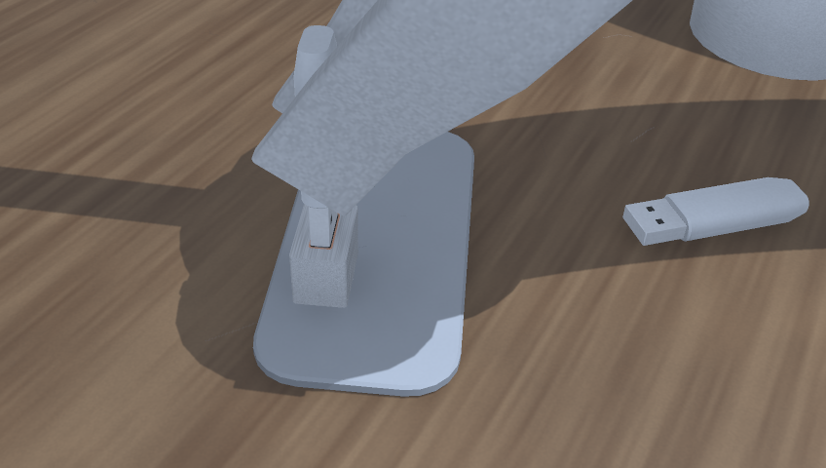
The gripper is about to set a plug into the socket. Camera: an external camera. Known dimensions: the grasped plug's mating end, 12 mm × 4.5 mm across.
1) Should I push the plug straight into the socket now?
Yes. It's lined up and straight, so guide it straight in.
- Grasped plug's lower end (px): (324, 229)
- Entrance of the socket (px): (324, 230)
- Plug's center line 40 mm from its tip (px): (317, 80)
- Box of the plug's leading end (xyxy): [310, 212, 337, 247]

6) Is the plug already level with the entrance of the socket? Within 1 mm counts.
Yes
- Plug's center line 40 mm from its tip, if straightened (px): (317, 80)
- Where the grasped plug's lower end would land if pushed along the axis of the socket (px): (324, 230)
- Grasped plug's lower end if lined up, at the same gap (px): (324, 229)
